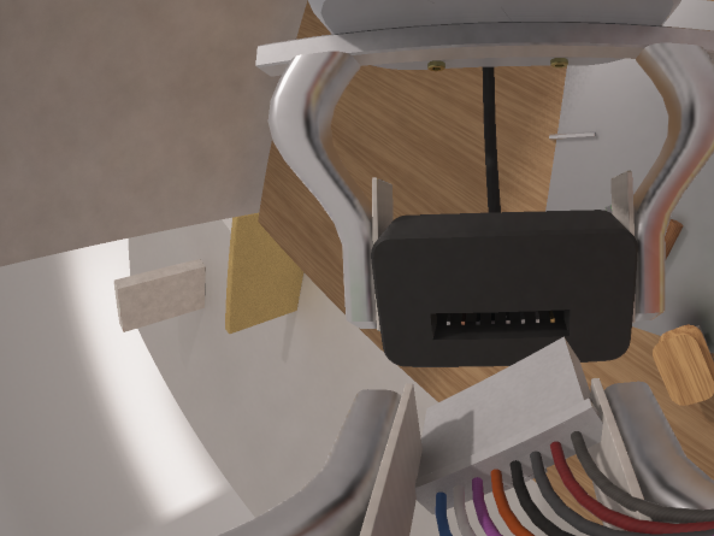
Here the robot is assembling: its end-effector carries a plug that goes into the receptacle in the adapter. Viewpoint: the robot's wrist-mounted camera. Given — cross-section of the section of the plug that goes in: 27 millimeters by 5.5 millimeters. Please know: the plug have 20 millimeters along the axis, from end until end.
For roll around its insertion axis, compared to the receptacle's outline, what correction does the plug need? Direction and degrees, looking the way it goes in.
Clockwise 30°
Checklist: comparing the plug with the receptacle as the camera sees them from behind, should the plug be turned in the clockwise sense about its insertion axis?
Yes
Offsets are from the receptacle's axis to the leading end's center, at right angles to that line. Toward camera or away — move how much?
3.0 mm toward the camera.
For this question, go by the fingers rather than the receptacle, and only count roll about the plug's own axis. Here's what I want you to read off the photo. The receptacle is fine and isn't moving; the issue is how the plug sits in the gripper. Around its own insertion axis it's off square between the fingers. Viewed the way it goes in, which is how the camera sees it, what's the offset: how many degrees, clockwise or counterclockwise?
30 degrees counterclockwise
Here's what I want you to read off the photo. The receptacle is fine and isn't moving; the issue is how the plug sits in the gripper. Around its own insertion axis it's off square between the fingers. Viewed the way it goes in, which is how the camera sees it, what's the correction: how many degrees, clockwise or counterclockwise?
30 degrees clockwise
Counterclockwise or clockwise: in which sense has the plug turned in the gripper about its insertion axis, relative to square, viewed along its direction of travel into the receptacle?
Counterclockwise
